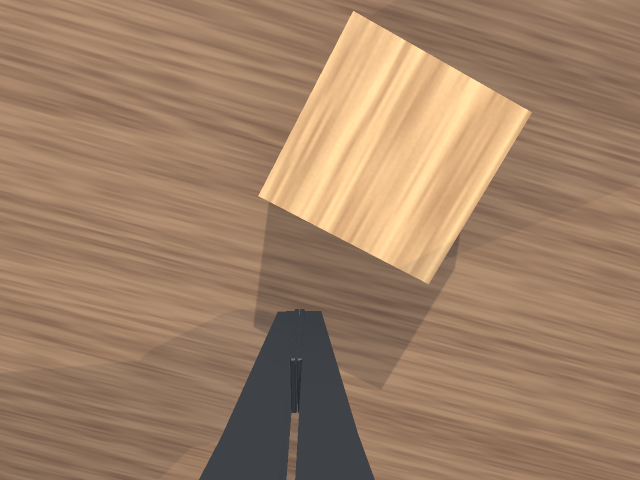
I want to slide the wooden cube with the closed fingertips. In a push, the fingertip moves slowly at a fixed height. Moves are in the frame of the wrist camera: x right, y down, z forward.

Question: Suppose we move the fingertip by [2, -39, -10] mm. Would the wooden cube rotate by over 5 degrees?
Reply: Yes.
